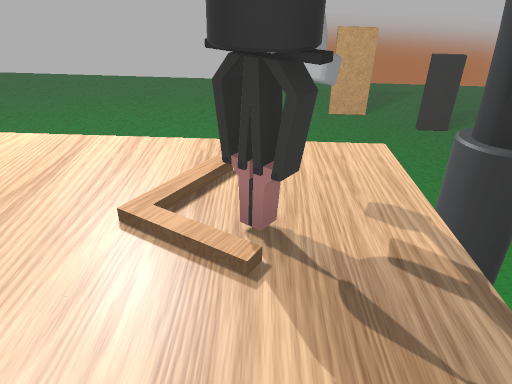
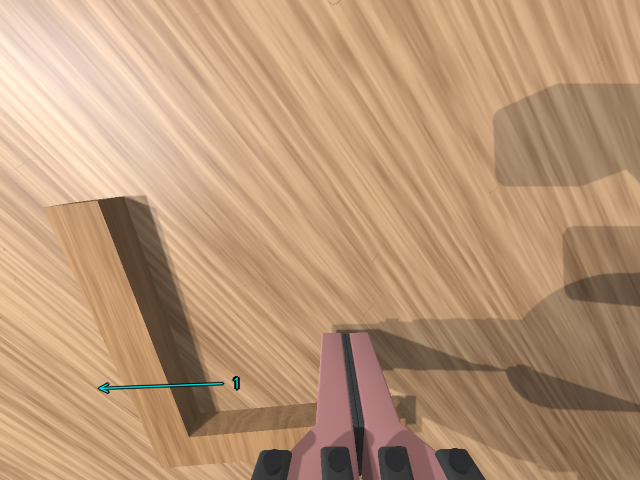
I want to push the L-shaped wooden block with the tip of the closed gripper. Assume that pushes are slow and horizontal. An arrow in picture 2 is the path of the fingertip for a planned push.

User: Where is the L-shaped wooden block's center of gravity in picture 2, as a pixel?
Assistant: [217, 387]
